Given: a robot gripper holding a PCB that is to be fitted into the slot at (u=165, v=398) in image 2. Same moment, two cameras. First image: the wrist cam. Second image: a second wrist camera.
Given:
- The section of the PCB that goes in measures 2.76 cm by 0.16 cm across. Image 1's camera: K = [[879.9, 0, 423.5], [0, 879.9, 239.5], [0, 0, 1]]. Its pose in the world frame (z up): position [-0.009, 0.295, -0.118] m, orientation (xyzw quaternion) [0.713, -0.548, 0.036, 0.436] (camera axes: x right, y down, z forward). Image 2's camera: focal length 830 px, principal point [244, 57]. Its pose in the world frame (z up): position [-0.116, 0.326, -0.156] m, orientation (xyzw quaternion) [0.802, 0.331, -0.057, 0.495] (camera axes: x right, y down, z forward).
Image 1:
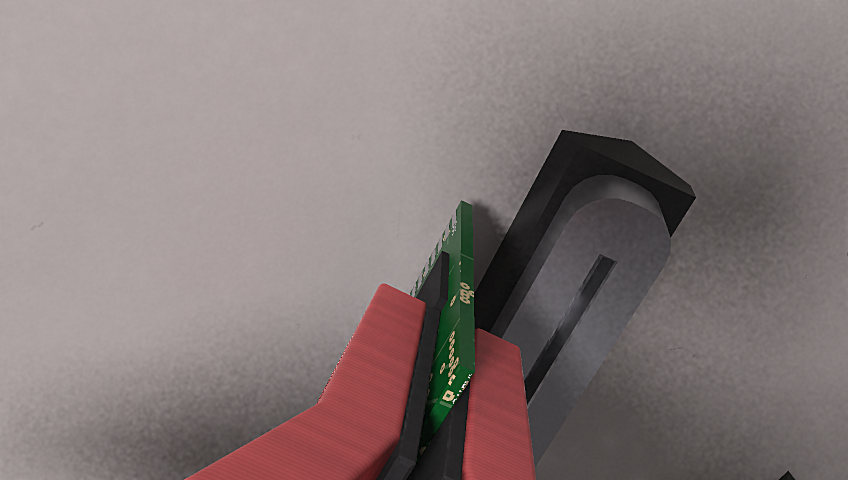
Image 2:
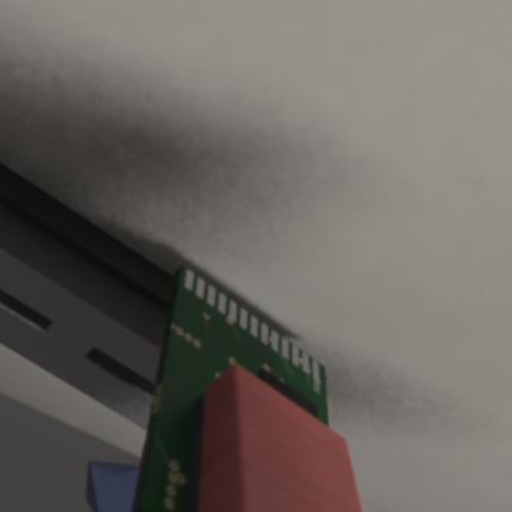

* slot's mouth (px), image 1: [558, 340]
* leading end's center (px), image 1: [420, 285]
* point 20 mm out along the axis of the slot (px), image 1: [565, 429]
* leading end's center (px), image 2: [252, 319]
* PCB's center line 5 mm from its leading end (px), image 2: [250, 344]
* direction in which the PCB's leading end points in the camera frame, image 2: [0.04, -0.42, 0.91]
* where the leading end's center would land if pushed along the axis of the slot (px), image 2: [251, 313]
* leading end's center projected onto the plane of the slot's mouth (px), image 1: [421, 280]
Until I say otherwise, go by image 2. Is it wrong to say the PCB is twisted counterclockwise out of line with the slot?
Yes
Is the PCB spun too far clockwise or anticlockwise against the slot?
clockwise
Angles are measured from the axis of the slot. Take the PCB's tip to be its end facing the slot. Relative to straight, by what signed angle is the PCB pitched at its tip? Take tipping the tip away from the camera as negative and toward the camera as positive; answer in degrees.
+3°
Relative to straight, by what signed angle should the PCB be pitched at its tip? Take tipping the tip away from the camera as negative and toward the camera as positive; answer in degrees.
-3°
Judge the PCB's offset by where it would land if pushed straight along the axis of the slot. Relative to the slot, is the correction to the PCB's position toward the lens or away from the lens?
Away from the lens
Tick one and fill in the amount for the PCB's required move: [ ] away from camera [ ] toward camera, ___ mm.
Away from camera, 16.9 mm
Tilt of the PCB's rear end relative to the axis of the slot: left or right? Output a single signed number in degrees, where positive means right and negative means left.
-2
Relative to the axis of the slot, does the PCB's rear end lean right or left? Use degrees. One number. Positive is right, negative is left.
-2
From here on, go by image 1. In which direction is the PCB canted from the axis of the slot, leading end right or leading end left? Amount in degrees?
3° left
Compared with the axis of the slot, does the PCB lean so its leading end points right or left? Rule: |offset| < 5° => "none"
none
